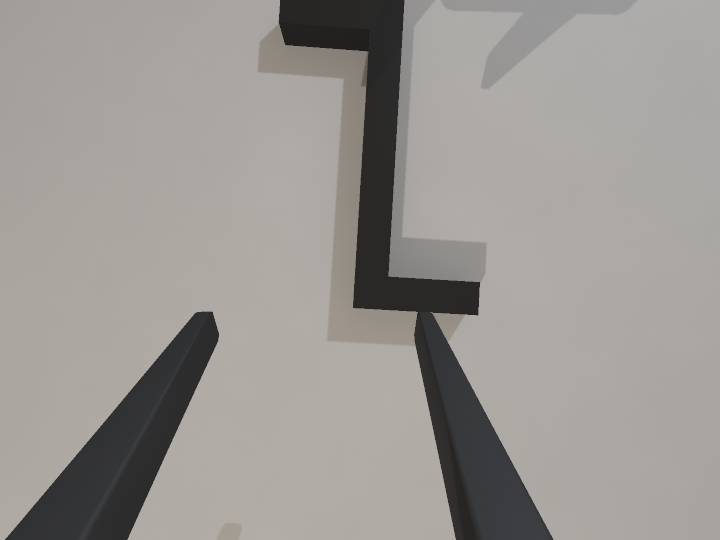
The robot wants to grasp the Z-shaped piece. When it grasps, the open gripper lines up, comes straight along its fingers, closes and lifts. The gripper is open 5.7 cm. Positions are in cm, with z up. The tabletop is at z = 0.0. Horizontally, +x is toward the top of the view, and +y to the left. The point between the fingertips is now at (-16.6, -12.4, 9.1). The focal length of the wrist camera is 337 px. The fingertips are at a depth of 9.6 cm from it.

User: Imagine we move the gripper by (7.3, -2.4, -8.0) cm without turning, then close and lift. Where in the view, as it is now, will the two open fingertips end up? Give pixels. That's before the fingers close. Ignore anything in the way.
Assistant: (323, 164) and (431, 166)

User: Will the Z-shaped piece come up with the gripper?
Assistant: Yes.

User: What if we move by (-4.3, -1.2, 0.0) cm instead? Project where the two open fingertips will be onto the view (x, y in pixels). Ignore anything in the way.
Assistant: (255, 476) and (456, 474)

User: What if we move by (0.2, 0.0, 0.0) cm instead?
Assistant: (216, 314) and (415, 315)

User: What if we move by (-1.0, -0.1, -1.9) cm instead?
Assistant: (241, 345) and (407, 345)

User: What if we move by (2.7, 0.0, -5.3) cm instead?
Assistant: (265, 245) and (392, 246)

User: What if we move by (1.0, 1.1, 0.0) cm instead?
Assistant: (177, 286) and (377, 287)

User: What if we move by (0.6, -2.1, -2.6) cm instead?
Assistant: (302, 297) and (458, 297)

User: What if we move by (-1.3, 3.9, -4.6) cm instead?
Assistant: (165, 340) and (302, 340)

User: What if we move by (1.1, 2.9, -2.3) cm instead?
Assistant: (160, 284) and (323, 285)
